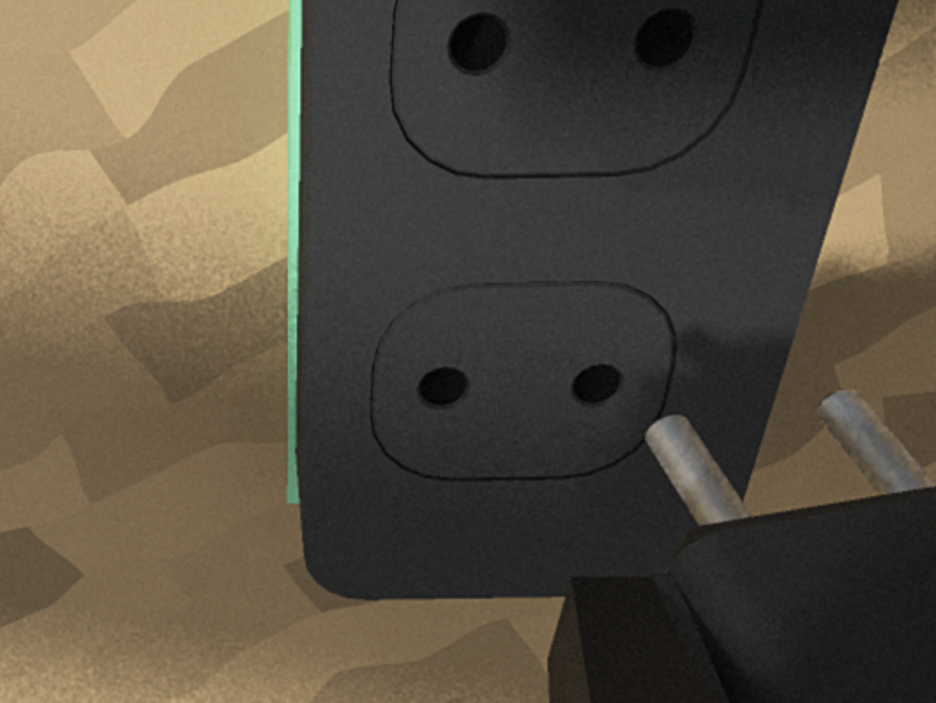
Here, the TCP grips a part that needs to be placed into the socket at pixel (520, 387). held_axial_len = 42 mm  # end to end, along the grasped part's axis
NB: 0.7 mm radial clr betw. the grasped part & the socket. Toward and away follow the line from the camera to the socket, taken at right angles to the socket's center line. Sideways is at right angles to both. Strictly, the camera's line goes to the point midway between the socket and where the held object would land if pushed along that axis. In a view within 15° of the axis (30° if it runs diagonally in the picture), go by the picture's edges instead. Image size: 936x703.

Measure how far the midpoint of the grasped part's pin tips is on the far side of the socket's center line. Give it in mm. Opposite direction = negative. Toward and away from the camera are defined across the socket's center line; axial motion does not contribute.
-1.3
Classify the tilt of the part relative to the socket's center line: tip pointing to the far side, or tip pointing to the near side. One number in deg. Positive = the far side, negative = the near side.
-16.7
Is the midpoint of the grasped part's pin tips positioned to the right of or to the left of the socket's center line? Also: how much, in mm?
20.3 mm right
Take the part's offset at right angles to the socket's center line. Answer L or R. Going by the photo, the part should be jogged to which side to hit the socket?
L
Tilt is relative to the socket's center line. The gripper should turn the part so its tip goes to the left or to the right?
So the tip goes to the right.
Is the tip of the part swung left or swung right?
It's swung left.
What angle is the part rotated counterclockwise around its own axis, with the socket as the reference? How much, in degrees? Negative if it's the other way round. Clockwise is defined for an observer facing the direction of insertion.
-1.3
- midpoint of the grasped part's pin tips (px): (750, 413)
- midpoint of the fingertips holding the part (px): (902, 613)
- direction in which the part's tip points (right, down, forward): [-0.20, -0.70, 0.69]
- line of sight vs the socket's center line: 37.2°
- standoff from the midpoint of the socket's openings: 22.0 mm
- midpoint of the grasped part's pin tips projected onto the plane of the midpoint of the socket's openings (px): (675, 303)
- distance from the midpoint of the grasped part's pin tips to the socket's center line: 20.3 mm
